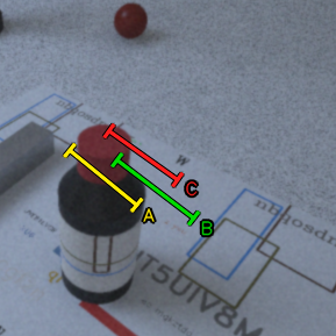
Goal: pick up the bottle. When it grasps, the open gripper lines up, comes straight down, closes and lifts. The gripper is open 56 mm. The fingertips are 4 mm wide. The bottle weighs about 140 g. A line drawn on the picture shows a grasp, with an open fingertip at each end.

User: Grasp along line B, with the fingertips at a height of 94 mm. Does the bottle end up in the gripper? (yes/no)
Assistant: no
